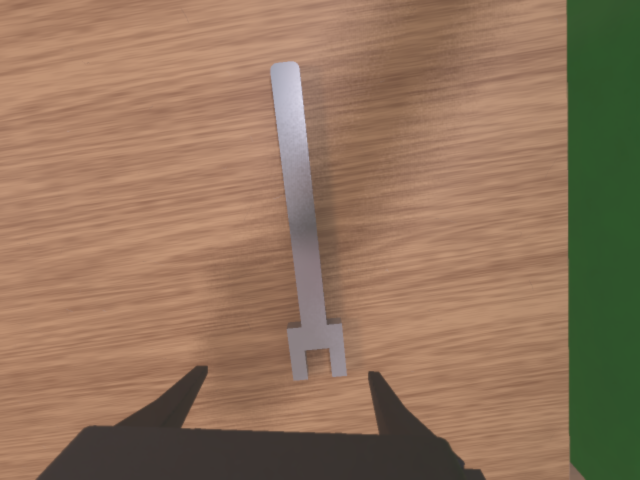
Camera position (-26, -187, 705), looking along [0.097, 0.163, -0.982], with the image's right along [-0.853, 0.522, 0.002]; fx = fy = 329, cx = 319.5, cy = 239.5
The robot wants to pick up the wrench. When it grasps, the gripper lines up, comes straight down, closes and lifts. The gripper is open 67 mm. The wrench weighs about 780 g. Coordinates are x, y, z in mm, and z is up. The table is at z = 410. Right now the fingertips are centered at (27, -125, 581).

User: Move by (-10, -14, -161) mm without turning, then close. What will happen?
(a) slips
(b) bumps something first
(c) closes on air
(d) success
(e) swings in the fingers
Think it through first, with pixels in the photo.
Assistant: Open fingertips: (268, 246) and (343, 249)
Their height above the table: 9 mm
Way in: clear.
The fingers overlap it by 4 mm from their tips.
Width at the pads: 23 mm
Once gripped, the pads press on it about 10° from head-on.
Weight: about 780 g
Center of mass: (305, 247), 1 mm horizontally from the middle of where it's gripped
The pads can hold that.
Answer: d
